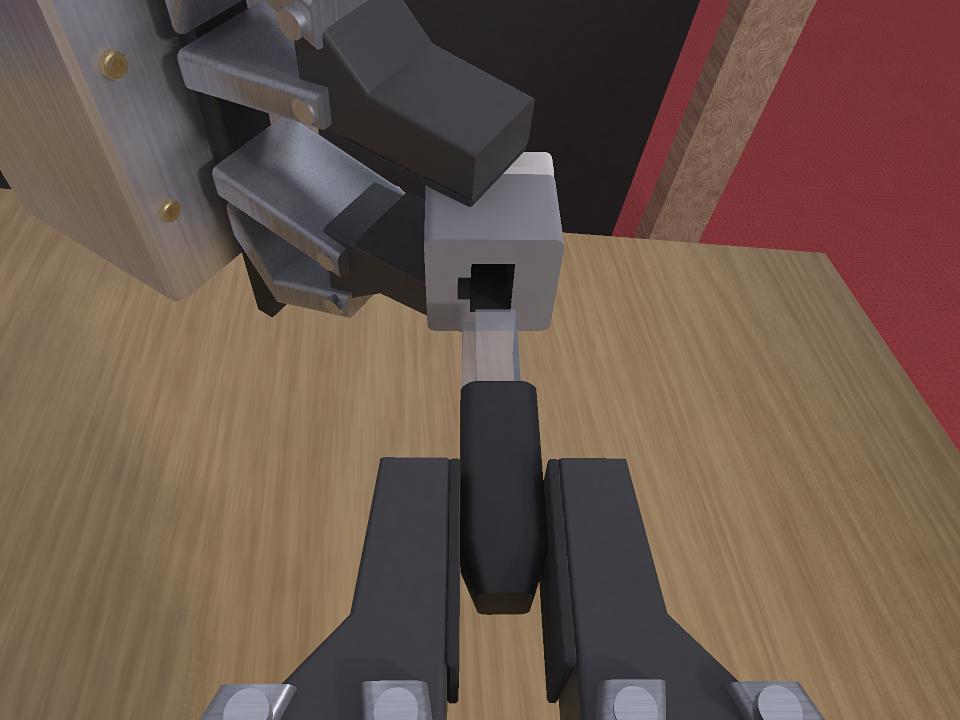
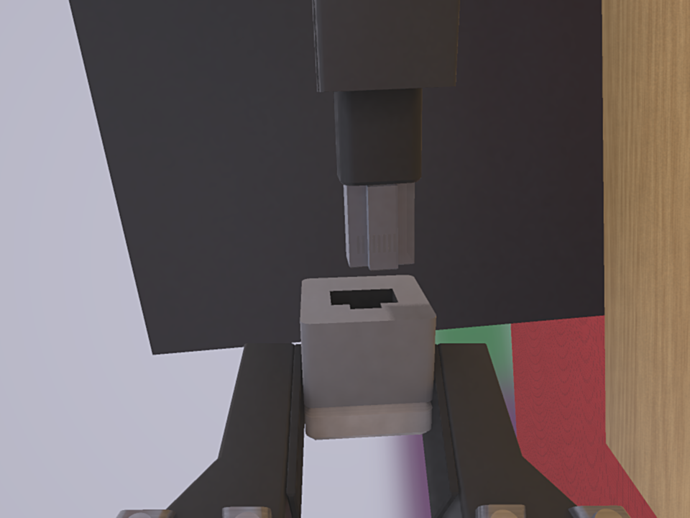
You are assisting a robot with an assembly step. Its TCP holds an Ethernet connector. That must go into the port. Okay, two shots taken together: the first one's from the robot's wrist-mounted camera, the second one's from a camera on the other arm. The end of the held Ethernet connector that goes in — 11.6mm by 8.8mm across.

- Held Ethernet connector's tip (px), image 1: [494, 331]
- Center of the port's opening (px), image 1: [491, 288]
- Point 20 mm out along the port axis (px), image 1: [496, 385]
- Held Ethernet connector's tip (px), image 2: [379, 260]
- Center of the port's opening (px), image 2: [362, 296]
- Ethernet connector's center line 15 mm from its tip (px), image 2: [377, 179]
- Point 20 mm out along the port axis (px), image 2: [362, 190]
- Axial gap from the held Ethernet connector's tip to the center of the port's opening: 6.8 mm
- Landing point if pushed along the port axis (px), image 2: [379, 295]
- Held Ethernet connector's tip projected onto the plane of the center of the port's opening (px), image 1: [493, 300]

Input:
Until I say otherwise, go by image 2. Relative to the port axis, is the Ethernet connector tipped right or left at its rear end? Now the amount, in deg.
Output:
1° left

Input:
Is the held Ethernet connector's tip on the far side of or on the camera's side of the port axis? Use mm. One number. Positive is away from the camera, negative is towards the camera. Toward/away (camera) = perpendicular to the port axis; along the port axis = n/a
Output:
0.8

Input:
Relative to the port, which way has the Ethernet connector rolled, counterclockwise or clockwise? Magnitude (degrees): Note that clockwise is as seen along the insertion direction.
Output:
1° counterclockwise

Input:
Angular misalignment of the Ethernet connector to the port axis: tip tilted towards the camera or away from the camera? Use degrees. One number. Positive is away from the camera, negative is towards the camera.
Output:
1

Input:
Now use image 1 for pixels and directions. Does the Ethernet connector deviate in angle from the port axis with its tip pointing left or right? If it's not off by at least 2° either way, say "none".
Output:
none

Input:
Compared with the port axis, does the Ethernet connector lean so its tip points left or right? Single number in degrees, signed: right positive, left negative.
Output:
1
